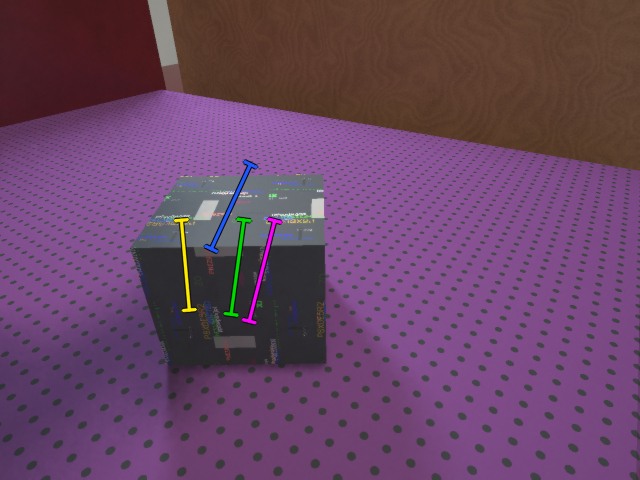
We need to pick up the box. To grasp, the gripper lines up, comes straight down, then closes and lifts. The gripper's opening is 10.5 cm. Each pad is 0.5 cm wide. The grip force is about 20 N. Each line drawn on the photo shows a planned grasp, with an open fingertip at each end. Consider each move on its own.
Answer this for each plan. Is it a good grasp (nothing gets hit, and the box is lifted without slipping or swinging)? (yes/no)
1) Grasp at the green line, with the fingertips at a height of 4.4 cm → yes
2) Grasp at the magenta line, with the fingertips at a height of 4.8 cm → yes
